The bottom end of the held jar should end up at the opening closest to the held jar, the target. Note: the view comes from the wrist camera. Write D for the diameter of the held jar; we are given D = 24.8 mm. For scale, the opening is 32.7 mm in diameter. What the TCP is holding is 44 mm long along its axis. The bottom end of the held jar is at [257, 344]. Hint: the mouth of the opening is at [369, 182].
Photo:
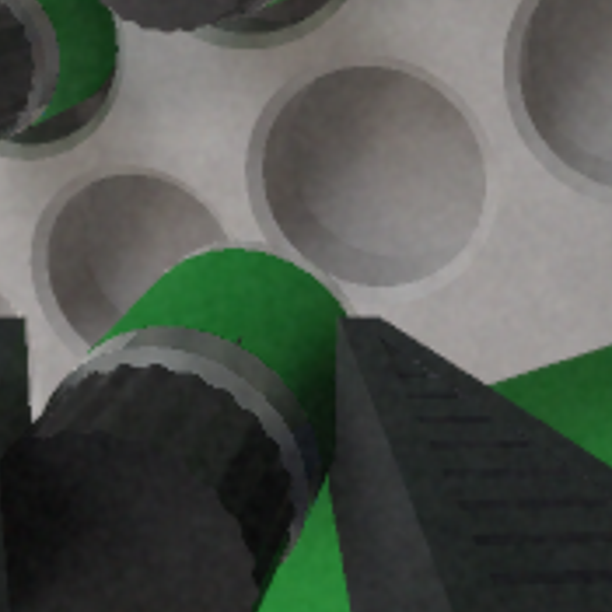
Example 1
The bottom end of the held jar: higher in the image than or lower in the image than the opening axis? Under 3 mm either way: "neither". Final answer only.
Lower
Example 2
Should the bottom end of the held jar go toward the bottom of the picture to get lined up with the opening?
No
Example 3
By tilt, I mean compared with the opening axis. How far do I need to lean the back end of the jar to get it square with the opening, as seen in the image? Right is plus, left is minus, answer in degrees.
-3°
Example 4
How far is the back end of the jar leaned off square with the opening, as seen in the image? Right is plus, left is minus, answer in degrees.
3°
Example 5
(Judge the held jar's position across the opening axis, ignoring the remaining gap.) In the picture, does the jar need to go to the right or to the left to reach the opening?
It needs to go to the right.
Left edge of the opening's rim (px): [258, 170]
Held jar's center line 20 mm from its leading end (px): [202, 427]
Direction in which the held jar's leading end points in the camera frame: [0.31, -0.42, 0.85]
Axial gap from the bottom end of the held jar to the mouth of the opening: 48.1 mm
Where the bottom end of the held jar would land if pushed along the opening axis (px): [358, 217]
